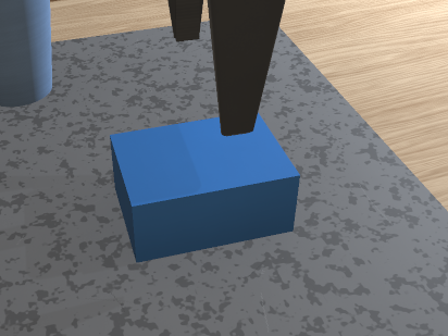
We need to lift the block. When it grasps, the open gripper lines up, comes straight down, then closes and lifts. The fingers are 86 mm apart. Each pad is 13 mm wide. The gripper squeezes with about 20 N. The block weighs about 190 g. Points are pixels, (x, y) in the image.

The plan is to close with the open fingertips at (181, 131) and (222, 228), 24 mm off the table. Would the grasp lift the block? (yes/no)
yes
